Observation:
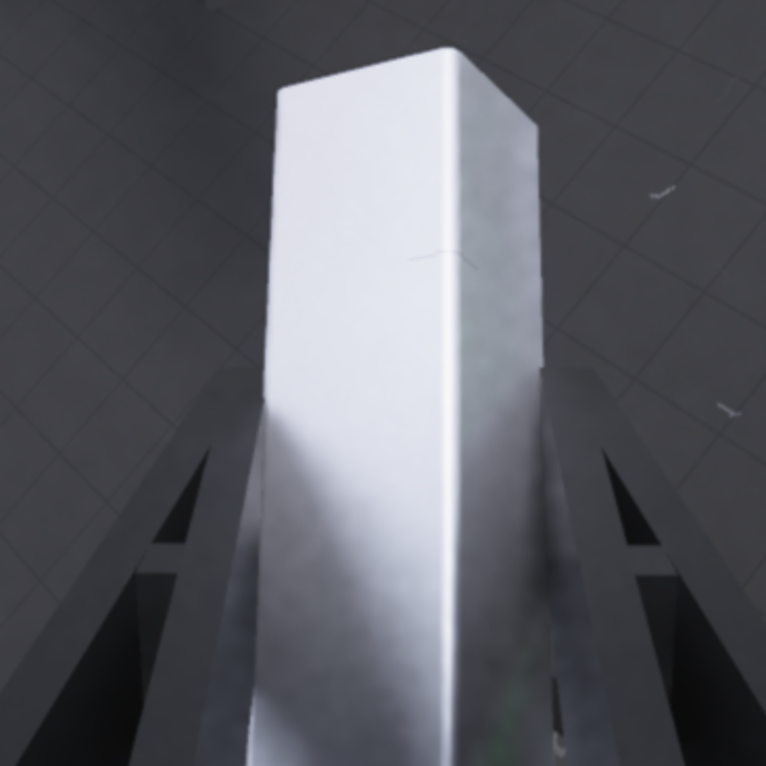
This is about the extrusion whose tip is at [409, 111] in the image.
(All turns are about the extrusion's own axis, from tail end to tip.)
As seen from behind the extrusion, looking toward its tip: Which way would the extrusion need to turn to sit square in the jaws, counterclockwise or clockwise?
clockwise
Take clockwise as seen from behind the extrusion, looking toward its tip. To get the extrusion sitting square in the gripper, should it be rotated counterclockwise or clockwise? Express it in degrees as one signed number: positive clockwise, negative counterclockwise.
+28
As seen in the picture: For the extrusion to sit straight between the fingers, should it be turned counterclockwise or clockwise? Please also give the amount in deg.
clockwise, 28°
